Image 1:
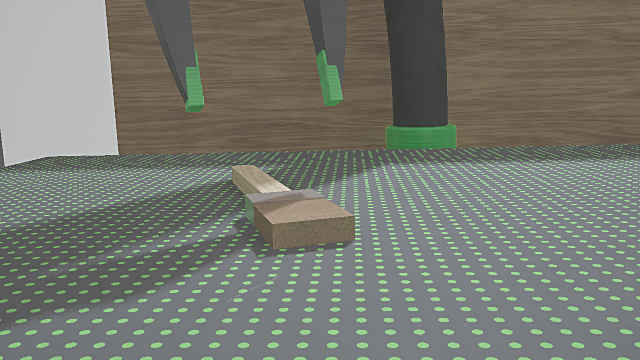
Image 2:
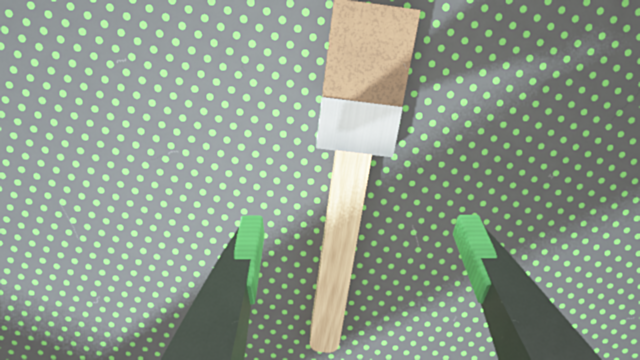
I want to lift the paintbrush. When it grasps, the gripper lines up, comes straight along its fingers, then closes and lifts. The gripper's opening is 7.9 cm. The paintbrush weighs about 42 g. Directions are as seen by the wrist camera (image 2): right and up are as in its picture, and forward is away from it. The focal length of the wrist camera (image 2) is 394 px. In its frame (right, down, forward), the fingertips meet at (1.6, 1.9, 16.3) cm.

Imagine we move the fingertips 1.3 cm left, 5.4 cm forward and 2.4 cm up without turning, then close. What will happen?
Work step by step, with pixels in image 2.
Open fingertips: (255, 171) and (398, 170)
Their height above the table: 0.4 cm
Way in: clear.
The fingers overlap it by 1.1 cm from their tips.
Width at the pads: 1.9 cm
Once gripped, the pads press on it about 5° from head-on.
Weight: about 42 g
Center of mass: (350, 167)
The pads can hold that.
Answer: It's held firmly, and lifts cleanly.

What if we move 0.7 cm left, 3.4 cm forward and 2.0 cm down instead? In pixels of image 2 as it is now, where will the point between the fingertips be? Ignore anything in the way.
(339, 257)

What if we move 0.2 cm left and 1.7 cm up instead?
(354, 183)
